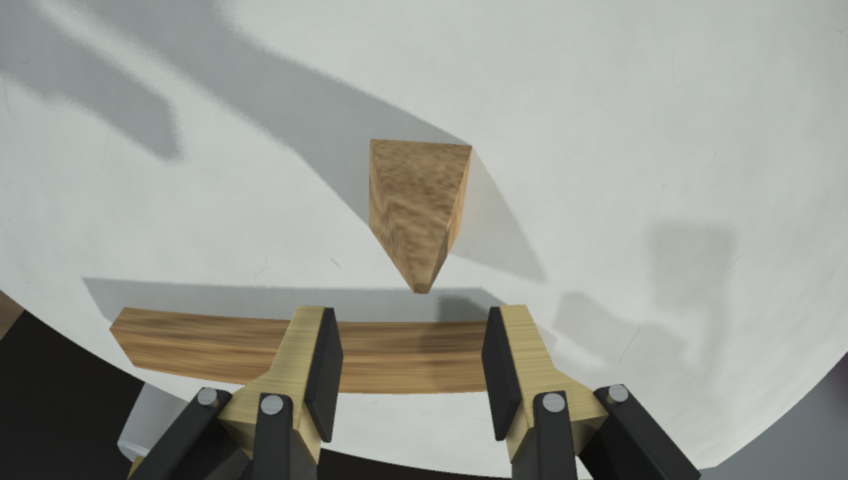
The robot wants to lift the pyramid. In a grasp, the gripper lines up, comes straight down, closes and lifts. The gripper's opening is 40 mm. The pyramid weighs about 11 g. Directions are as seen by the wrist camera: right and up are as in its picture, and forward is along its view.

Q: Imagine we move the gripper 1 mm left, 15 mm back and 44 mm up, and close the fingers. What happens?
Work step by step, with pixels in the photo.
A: Open fingertips: (320, 159) and (492, 159)
Their height above the table: 30 mm
Way in: clear.
Between the pads: nothing. They close 4 mm to the side of it.
Answer: The fingers miss it, and close on air.
